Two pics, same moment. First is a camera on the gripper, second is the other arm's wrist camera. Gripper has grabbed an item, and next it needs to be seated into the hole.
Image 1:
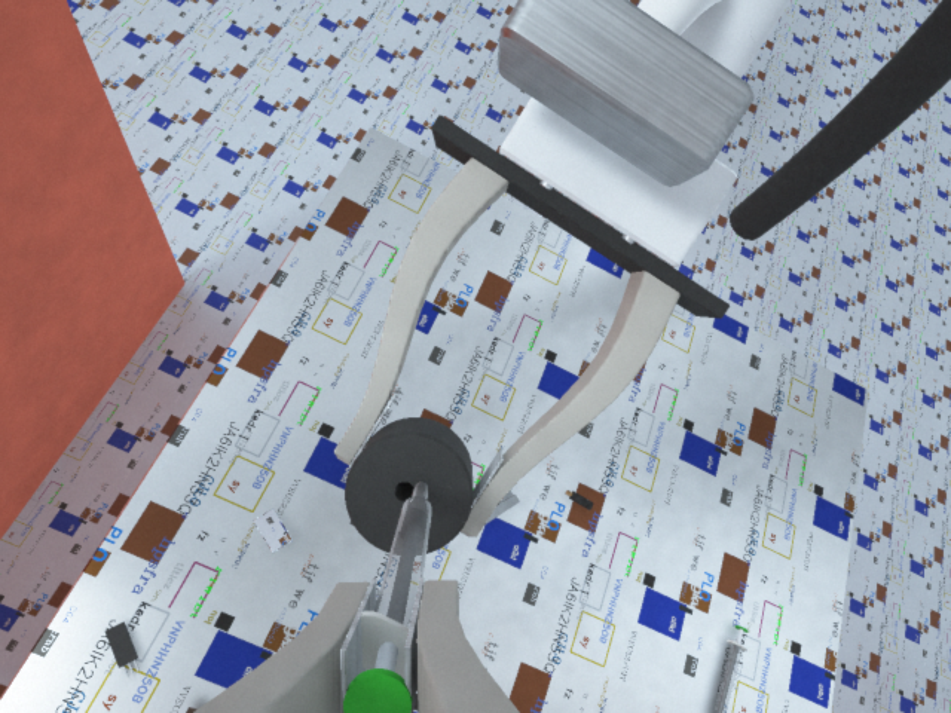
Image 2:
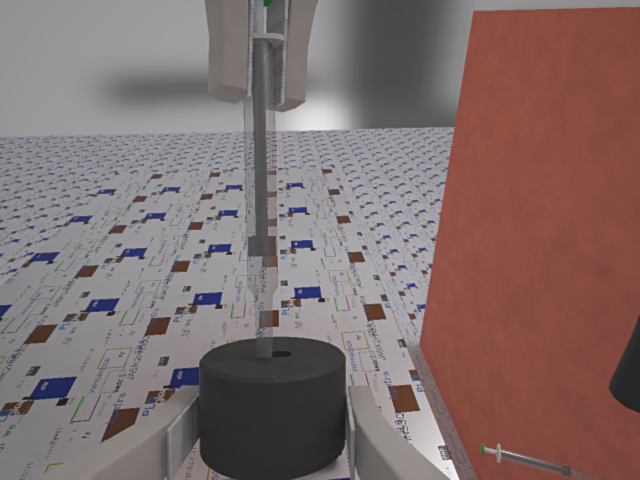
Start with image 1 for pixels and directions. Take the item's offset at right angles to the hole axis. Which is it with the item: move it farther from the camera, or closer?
Move it farther from the camera, 3 mm.

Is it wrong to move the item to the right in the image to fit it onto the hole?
Yes
